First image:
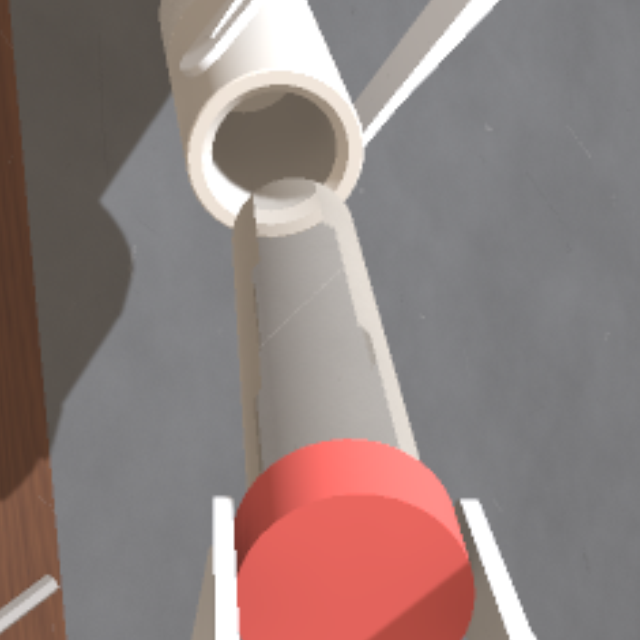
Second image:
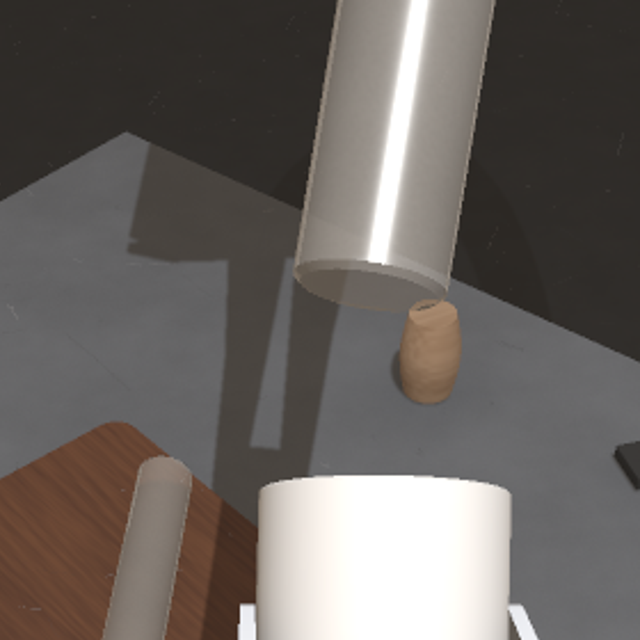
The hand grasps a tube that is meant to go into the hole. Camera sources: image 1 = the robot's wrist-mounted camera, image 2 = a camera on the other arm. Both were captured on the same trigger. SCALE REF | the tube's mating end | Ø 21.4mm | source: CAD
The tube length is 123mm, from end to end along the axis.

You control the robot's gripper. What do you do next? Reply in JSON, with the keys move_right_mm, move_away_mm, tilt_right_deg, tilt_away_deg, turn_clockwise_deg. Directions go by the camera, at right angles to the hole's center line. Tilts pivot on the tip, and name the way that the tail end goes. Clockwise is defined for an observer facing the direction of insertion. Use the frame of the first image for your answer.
{"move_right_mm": 1.2, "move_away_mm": -3.3, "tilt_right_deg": 2, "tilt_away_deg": 8, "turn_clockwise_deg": 0}
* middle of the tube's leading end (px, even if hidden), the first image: [293, 236]
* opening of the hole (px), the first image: [275, 156]
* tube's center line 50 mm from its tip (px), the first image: [311, 343]
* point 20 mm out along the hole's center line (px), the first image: [288, 198]
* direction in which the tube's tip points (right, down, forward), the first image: [0.00, -0.45, 0.89]
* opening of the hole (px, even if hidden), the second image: [383, 492]
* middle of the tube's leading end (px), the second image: [368, 291]
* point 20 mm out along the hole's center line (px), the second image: [387, 345]
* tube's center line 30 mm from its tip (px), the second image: [403, 77]
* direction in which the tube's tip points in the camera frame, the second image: [-0.16, 0.99, -0.02]
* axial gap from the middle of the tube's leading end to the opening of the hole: 28.1 mm
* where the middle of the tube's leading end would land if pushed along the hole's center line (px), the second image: [363, 494]
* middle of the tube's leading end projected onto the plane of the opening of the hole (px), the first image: [274, 173]
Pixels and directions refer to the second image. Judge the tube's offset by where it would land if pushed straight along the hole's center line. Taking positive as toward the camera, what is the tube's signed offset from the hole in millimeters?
-2.2 mm
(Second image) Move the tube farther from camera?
No
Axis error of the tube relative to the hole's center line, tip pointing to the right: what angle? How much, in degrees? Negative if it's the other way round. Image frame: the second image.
-8
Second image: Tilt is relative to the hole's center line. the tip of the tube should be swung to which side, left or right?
right
